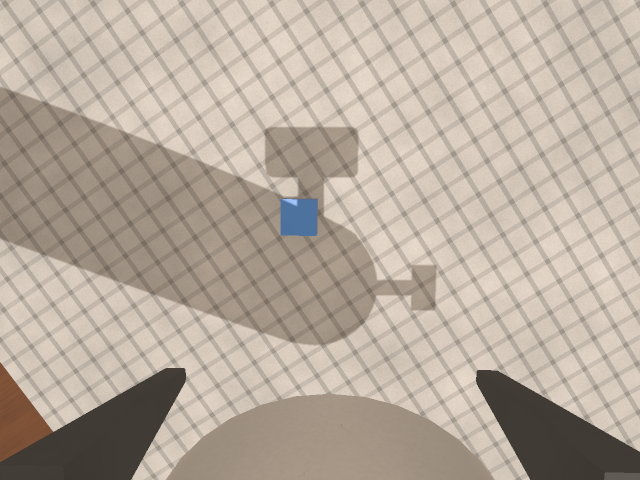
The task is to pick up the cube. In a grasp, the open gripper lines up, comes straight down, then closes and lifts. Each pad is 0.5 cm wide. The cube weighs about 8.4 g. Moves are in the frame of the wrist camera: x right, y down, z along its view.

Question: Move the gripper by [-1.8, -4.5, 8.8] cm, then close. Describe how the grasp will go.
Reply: The fingers miss it, and close on air.
